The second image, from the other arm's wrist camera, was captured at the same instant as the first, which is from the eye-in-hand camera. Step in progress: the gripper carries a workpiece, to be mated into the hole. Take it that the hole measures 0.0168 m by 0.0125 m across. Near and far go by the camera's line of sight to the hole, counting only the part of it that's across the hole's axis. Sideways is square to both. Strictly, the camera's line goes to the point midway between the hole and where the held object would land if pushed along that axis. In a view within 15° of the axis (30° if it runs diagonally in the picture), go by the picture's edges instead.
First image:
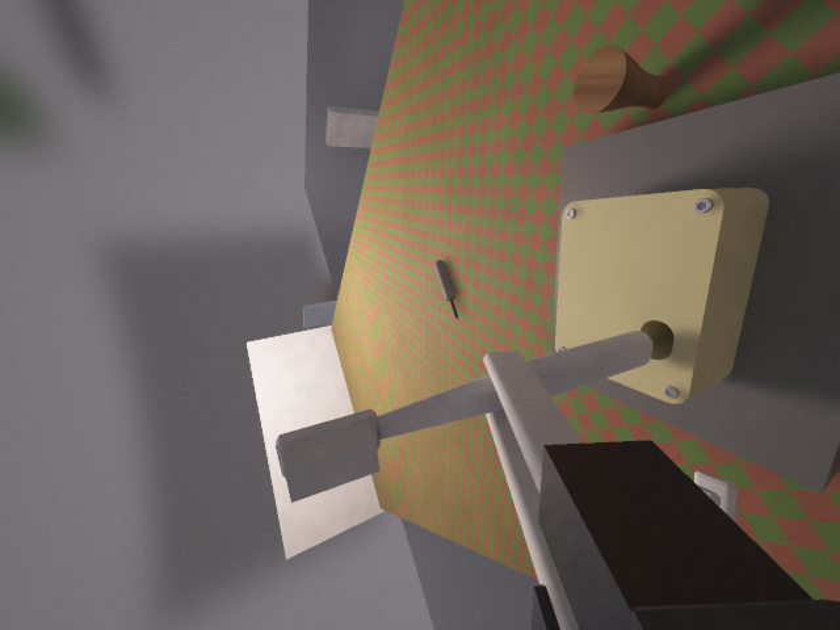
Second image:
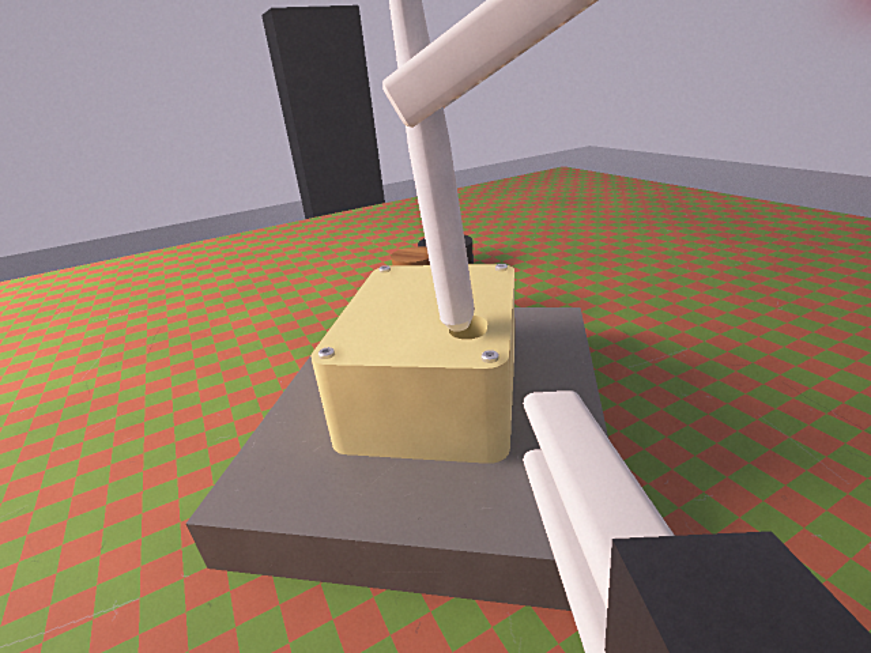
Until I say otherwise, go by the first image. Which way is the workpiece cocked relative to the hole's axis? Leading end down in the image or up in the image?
Down

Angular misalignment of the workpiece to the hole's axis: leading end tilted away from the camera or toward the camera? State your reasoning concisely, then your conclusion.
Leading end at (644, 346)
50 mm back along its center line: (551, 374)
If it were straight, that would be at (561, 379)
The difference has a component of 7.2 px away from the camera
At about 2.07 px/mm, that's 7.2 / 2.07 = 3.5 mm
Its rear end leans asin(3.5 / 50) = 4° that way, so its leading end points toward the camera
=> Toward

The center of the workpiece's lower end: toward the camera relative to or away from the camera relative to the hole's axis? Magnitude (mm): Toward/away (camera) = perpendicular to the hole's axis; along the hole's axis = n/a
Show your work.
The first image: leading end at (644, 346), hole at (655, 340)
The second image: leading end at (459, 324), hole at (468, 326)
Let g be the gap along the axis, d the offset away from the first image's camera, and s the offset downward in the first image
s ≈ 0.5 mm
In the first image it looks 4.4 mm out along the axis: 0.51 g + 0.86 d = 4.4
In the second image it looks 0.9 mm out along the axis: 0.88 g - 0.25 d - 0.41 s = 0.9
Solving: g = 2.3 mm, d = 3.7 mm
=> Away, 3.7 mm

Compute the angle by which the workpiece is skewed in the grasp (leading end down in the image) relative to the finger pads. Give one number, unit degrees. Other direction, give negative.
0
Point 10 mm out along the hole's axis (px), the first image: (641, 346)
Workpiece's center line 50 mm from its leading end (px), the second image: (433, 169)
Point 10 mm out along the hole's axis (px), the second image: (467, 300)
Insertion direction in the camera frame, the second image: [0.08, 0.88, 0.47]
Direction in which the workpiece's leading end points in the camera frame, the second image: [0.17, 0.87, 0.46]
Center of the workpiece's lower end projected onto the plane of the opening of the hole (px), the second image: (460, 330)
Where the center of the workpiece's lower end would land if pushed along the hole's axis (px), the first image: (647, 344)
